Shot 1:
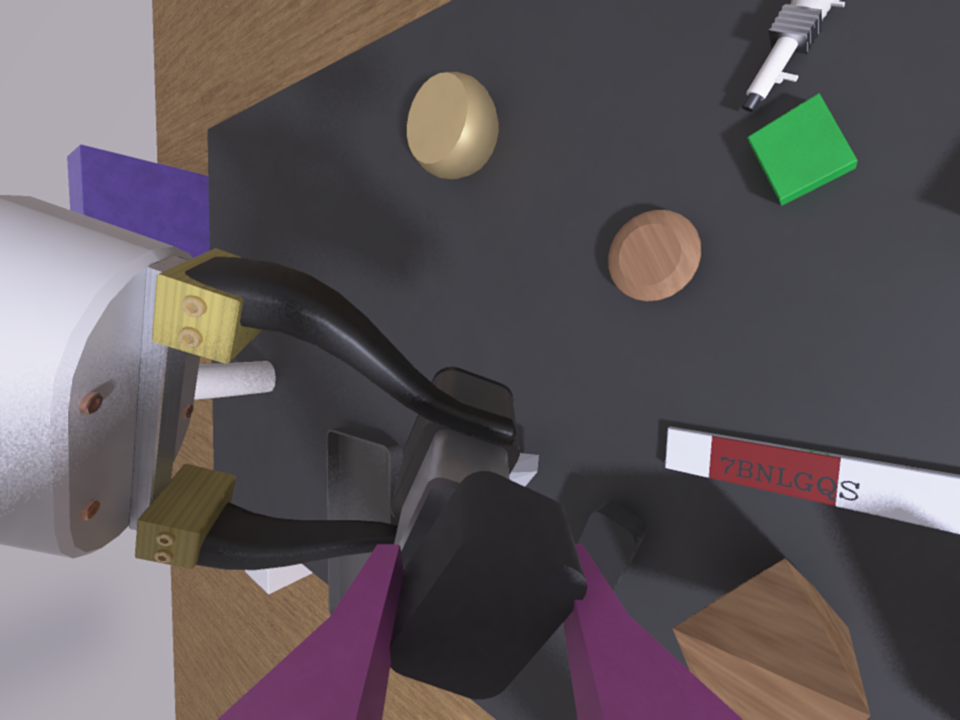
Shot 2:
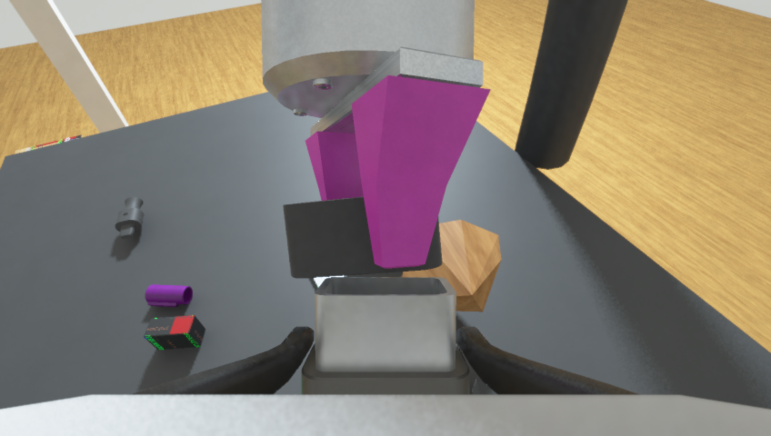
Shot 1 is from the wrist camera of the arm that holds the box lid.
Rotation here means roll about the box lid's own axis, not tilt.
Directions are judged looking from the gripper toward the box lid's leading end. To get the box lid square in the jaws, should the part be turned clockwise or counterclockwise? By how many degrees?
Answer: Counterclockwise, 29°
